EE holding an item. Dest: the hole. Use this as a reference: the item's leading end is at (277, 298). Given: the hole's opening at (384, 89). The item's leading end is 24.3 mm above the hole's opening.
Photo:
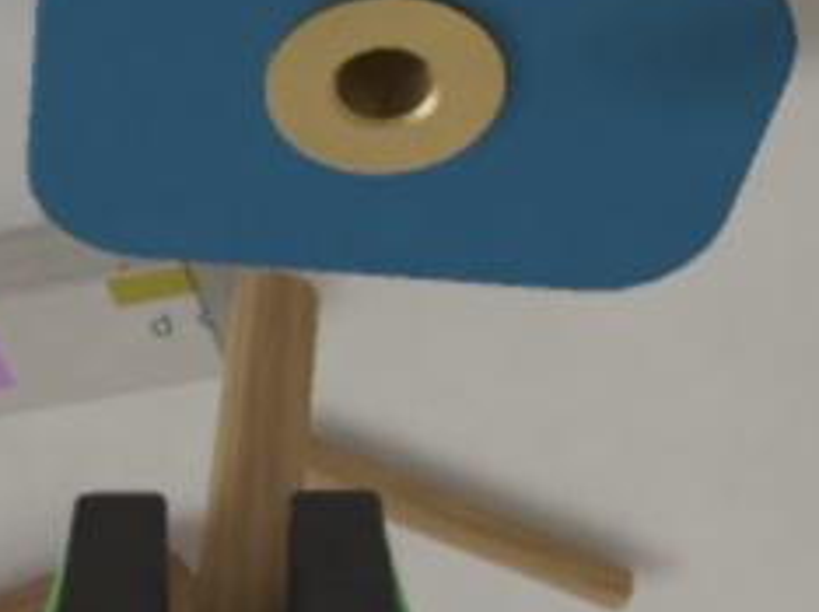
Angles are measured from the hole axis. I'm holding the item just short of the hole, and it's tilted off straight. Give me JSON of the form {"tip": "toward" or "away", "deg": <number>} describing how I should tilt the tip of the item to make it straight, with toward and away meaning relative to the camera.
{"tip": "away", "deg": 3}

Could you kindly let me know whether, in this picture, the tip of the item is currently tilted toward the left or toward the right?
The tip is tilted toward the right.

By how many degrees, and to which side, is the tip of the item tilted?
6° to the right

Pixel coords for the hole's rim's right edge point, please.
(434, 86)

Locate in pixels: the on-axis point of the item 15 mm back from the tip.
(259, 457)

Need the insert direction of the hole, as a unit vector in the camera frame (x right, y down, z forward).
[-0.03, -0.66, 0.75]

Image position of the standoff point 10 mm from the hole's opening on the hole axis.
(392, 166)

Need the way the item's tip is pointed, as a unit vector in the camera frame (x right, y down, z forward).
[0.08, -0.70, 0.71]

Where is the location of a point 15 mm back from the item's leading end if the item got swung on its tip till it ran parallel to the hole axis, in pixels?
(281, 452)

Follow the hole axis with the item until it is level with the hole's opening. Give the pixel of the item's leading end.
(271, 95)
